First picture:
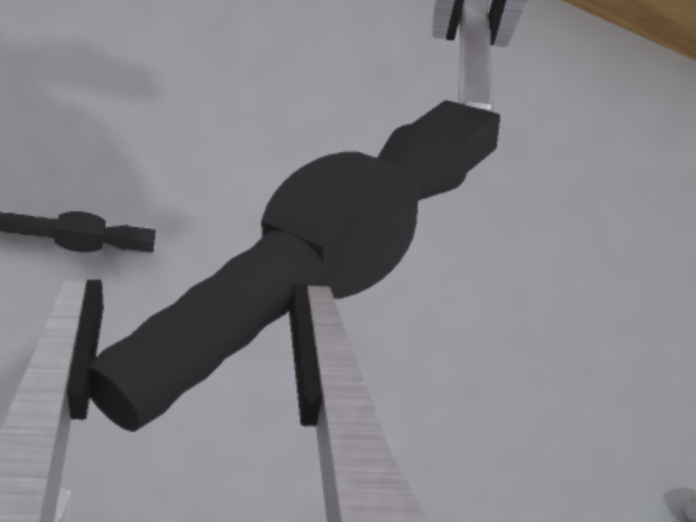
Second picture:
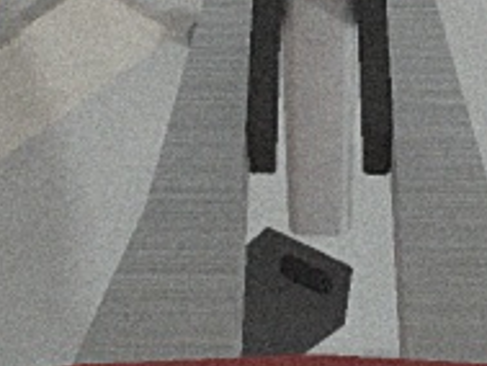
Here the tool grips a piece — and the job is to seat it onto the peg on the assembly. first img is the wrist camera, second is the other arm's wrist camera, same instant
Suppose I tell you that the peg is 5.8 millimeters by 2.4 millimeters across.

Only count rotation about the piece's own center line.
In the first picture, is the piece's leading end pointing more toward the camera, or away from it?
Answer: Away

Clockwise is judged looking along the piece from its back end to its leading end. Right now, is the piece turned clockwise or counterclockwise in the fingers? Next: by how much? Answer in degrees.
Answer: 9° counterclockwise
